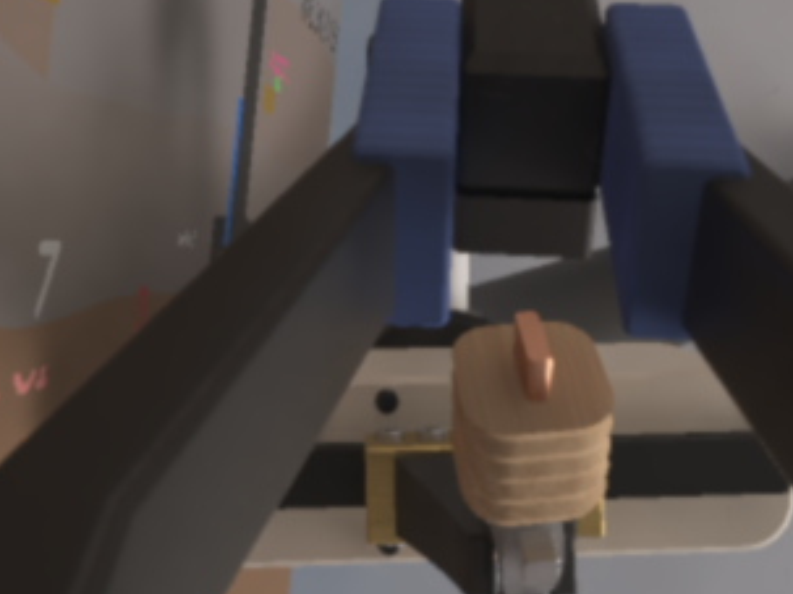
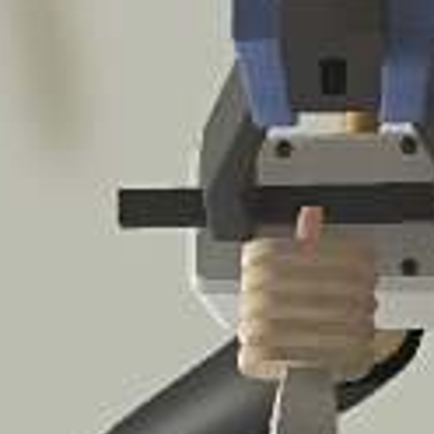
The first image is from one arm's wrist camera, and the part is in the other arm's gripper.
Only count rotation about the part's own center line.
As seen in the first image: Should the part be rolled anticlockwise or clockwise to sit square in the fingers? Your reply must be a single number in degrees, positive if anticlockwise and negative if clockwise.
-3.9
